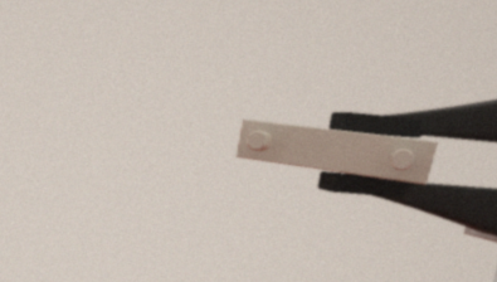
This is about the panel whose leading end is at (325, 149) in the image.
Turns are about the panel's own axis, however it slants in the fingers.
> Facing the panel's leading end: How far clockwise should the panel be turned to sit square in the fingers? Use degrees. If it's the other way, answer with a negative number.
-2
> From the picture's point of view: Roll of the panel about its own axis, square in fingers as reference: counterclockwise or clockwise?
Clockwise
